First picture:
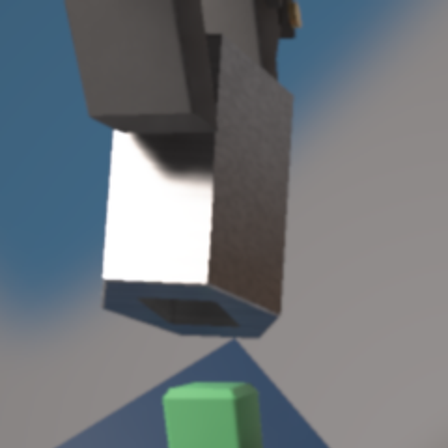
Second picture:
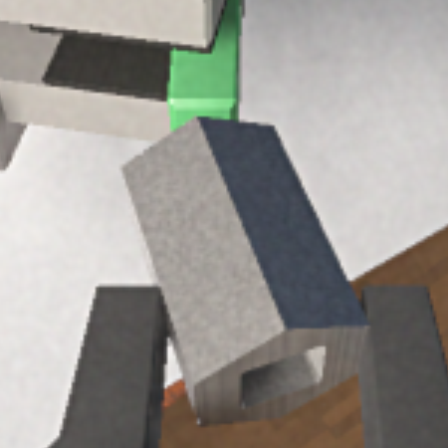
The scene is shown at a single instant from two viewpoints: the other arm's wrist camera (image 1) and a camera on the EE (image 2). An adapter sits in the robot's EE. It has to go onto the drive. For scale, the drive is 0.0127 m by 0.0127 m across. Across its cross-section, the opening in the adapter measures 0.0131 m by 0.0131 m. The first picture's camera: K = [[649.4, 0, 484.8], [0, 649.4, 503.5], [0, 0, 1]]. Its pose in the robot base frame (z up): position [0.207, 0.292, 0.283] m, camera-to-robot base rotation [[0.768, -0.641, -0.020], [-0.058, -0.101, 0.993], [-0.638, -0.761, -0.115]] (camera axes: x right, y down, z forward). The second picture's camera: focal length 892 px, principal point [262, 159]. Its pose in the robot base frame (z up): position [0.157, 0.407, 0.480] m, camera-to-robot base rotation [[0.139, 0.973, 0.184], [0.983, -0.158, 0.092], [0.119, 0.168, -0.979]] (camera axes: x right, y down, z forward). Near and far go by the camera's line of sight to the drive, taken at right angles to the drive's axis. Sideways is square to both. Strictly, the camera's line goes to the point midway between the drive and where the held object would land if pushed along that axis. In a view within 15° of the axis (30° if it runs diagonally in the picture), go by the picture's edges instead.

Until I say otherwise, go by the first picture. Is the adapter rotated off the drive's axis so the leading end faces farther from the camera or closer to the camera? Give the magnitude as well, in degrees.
Closer, 18°

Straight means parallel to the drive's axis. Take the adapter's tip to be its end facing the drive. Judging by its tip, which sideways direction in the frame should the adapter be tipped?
Right

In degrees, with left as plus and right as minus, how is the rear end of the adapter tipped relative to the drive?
-9°
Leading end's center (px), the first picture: [191, 313]
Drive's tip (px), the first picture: [211, 385]
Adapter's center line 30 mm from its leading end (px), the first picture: [202, 147]
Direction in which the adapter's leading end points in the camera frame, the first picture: [-0.04, 1.00, -0.07]
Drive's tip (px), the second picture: [203, 127]
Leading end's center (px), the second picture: [200, 172]
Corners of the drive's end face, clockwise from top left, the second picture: [173, 107], [231, 107], [233, 146], [177, 146]
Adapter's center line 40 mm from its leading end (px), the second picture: [281, 375]
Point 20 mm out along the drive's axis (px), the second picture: [198, 214]
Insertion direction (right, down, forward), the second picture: [0.00, -0.77, 0.64]
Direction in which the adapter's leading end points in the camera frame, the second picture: [-0.34, -0.74, 0.58]
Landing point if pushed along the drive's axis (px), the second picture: [203, 119]
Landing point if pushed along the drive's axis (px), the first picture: [199, 385]

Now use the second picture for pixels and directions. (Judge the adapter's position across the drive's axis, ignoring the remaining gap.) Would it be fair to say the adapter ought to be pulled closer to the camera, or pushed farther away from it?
pushed

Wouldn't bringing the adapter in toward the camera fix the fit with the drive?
No
